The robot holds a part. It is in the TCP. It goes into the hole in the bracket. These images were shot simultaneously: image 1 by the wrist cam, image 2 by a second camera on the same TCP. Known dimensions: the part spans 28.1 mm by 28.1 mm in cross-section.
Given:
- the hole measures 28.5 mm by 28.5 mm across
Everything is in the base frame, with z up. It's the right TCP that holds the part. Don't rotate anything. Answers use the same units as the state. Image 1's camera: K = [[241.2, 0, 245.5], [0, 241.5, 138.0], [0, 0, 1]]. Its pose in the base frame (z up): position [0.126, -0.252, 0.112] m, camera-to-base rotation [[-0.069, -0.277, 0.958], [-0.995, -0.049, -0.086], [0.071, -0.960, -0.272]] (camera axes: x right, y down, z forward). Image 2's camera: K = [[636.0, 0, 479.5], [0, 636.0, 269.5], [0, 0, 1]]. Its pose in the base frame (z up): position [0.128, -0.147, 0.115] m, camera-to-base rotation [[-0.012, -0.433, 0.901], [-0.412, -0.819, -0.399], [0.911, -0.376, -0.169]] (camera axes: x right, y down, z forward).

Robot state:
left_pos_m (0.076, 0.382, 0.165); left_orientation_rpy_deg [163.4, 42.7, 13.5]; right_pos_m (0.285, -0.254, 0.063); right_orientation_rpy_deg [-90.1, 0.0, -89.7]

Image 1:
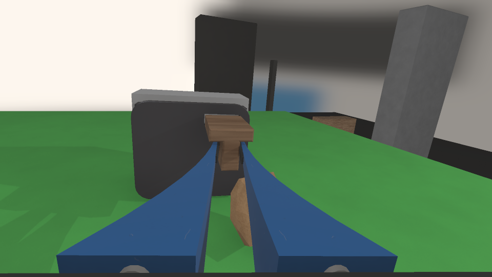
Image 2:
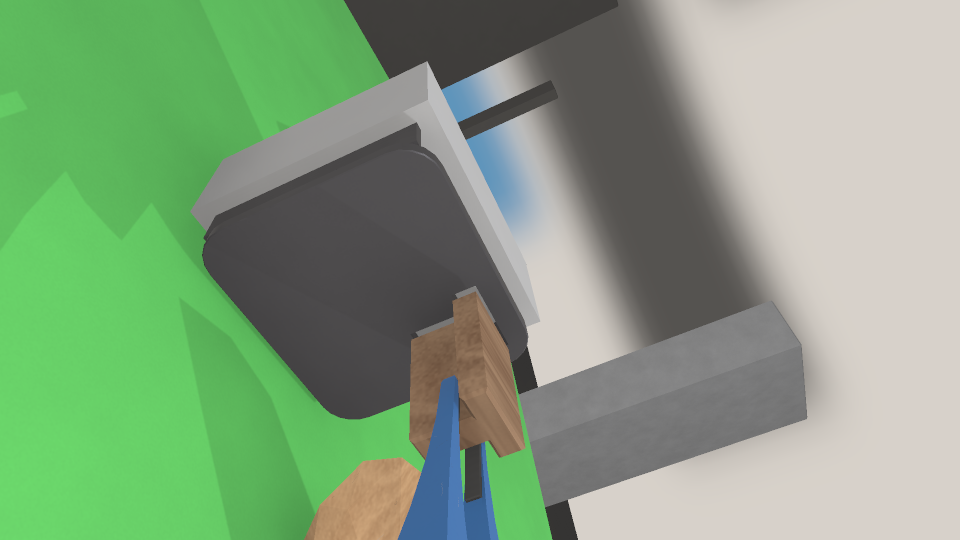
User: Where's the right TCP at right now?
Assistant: (0.285, -0.254, 0.063)
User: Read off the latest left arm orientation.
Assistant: [163.4, 42.7, 13.5]
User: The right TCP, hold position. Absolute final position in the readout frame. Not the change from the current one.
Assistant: (0.285, -0.254, 0.063)
